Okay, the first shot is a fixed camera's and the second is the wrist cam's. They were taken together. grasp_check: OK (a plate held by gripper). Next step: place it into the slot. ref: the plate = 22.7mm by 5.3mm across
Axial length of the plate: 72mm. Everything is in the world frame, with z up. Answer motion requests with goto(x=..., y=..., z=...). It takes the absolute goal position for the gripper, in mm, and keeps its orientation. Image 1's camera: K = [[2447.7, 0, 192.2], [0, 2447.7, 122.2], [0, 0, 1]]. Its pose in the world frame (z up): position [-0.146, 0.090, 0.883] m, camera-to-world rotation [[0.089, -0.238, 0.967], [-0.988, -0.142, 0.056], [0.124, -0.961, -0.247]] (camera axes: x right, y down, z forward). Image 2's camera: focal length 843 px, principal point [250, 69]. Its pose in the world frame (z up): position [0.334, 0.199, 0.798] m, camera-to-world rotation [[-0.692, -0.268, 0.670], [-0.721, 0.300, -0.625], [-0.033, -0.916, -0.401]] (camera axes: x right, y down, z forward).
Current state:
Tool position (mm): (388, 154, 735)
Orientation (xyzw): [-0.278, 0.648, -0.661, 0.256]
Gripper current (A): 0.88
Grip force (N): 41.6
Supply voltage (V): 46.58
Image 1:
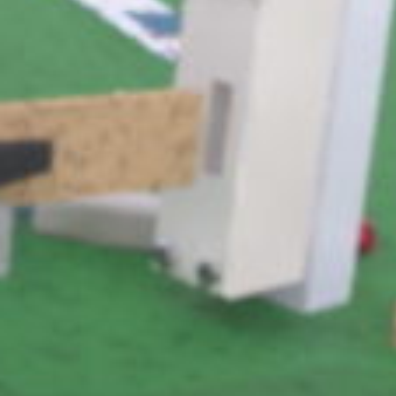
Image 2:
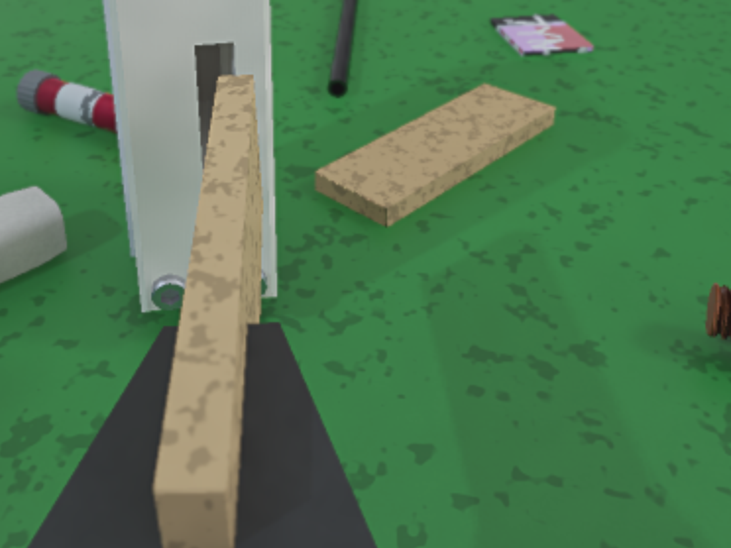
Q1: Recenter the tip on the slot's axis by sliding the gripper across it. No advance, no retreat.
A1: goto(x=389, y=156, z=735)
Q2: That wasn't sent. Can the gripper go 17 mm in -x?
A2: goto(x=371, y=154, z=735)
